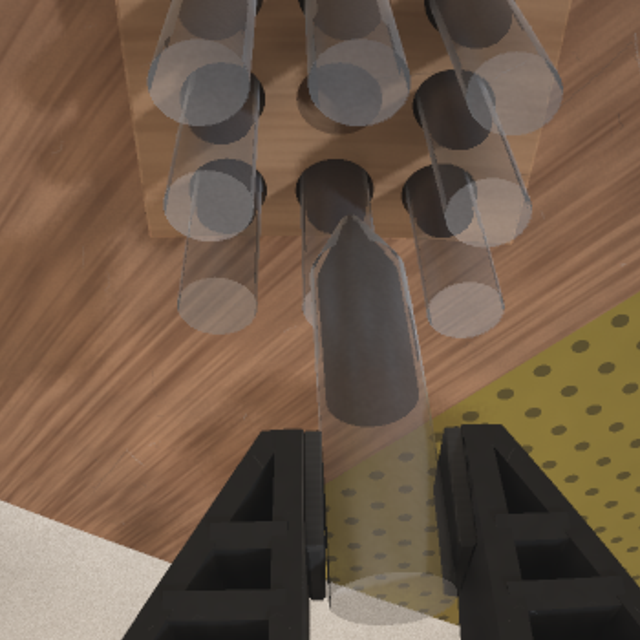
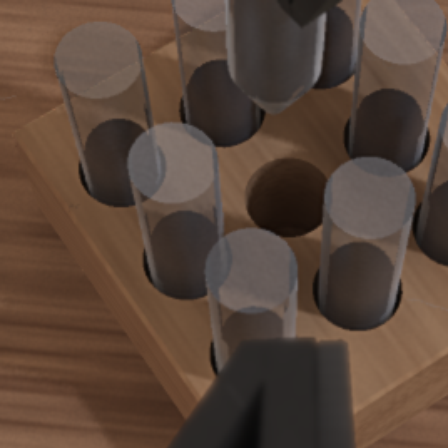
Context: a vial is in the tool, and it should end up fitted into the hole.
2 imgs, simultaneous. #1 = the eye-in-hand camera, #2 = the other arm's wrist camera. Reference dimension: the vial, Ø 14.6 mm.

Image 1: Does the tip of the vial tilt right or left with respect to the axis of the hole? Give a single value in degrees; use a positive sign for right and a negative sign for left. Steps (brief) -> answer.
Tip at (350, 223)
50 mm back along its center line: (381, 479)
If it were straight, that would be at (370, 479)
The difference has a component of 10.6 px right
At about 8.11 px/mm, that's 10.6 / 8.11 = 1.3 mm
Its rear end leans asin(1.3 / 50) = 1° that way, so its tip points left
So: -1

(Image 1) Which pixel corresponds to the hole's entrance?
(339, 99)

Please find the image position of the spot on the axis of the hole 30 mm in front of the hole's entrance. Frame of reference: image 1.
(348, 184)

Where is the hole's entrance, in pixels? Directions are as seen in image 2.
(288, 197)

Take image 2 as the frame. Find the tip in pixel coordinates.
(273, 104)

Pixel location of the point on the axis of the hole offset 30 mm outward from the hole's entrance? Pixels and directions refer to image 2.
(289, 114)

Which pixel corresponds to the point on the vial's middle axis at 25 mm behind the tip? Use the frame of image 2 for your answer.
(275, 16)

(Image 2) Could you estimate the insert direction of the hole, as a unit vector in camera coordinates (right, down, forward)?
[-0.01, 0.29, 0.96]

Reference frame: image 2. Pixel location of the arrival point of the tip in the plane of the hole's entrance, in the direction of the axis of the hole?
(274, 207)

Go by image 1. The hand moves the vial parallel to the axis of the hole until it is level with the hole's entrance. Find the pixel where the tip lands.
(339, 114)
